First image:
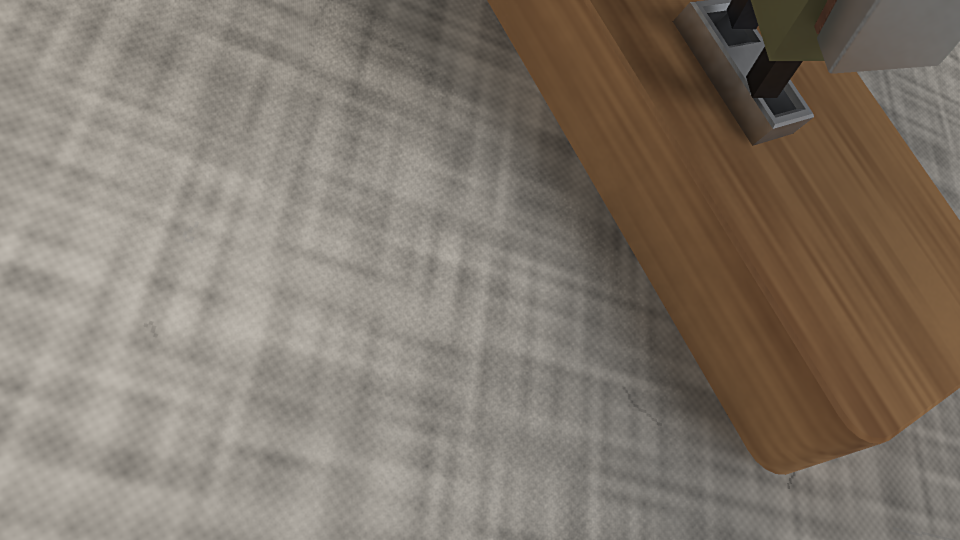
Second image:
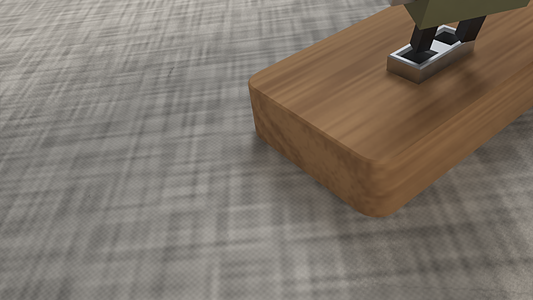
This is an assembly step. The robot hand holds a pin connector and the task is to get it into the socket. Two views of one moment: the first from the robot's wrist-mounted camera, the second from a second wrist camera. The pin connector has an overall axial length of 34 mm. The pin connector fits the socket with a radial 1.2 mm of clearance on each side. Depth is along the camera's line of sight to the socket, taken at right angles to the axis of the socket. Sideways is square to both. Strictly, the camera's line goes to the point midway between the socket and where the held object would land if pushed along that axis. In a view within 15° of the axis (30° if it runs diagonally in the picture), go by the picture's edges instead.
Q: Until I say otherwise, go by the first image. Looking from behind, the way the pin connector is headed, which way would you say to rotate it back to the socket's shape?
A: Counterclockwise.
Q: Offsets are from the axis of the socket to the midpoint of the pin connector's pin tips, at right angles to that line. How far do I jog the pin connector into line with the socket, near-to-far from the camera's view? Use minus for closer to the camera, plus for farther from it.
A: +2.4 mm
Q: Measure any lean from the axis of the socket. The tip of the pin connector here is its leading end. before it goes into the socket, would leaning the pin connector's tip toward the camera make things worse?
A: no
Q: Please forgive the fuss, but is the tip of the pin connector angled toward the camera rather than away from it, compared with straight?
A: No
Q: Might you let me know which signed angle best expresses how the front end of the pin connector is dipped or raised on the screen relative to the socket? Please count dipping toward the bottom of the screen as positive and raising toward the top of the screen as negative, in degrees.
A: +12°
